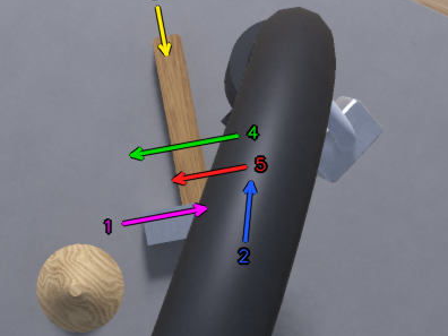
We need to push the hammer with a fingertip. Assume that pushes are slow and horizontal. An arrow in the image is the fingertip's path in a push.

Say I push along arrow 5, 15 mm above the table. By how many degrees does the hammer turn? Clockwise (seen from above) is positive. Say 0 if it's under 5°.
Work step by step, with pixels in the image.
The push goes from [245, 167] to [174, 180].
In the image, it goes mostly left.
The center of mass is at [194, 211].
The push's line passes above the center of mass.
Pushing left, above the center of mass, turns it counterclockwise.
Answer: -40
